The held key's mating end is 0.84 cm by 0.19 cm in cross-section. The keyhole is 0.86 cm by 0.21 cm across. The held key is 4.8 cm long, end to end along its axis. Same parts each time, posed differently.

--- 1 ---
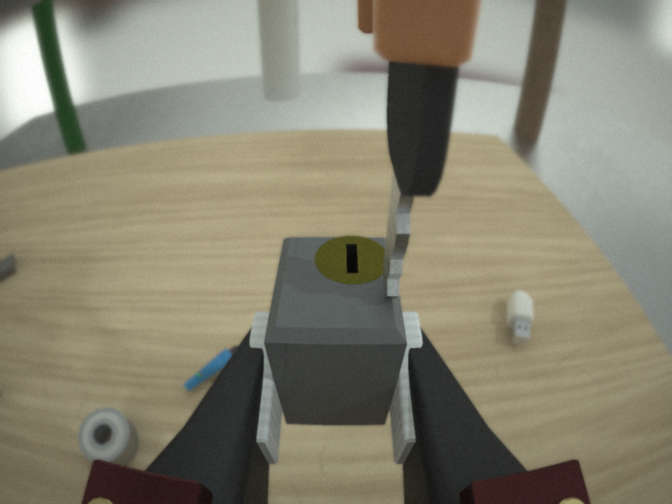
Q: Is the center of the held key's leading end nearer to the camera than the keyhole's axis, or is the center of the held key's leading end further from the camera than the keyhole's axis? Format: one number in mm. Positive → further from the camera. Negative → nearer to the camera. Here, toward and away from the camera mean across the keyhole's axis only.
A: -8.8

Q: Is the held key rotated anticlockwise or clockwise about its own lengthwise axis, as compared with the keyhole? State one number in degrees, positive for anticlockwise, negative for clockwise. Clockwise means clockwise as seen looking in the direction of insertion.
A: 0

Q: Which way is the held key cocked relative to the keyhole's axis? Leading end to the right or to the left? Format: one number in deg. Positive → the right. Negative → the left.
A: 0

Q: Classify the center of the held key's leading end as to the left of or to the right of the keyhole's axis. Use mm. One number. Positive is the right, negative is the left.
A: 7.3

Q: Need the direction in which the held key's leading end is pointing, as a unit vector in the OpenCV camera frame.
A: [0.00, 0.77, 0.63]

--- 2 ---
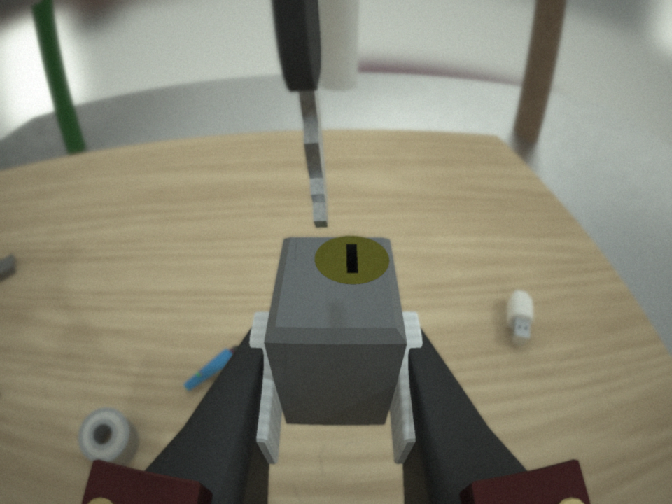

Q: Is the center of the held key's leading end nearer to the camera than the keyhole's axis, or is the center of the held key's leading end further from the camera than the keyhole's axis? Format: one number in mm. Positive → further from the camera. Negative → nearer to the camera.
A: -5.2

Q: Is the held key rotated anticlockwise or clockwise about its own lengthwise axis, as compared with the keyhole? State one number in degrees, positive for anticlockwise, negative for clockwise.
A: 0

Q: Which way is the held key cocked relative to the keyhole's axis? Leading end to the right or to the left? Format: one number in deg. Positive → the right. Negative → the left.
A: 3

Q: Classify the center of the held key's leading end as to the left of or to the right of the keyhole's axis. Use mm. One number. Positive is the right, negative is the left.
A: -5.2

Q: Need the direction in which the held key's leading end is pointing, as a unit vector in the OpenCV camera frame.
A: [0.06, 0.74, 0.67]
